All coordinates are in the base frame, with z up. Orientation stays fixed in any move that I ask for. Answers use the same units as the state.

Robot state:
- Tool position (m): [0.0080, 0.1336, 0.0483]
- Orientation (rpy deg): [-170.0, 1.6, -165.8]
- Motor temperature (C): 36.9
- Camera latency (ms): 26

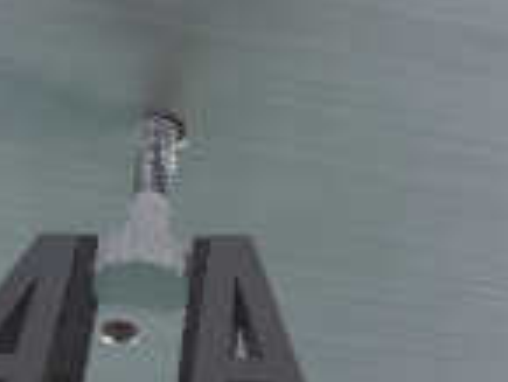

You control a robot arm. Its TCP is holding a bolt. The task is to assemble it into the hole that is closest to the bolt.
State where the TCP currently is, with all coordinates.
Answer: [0.0080, 0.1336, 0.0483]

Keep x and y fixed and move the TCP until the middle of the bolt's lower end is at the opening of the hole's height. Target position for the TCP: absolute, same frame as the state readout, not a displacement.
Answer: [0.0080, 0.1336, 0.0467]
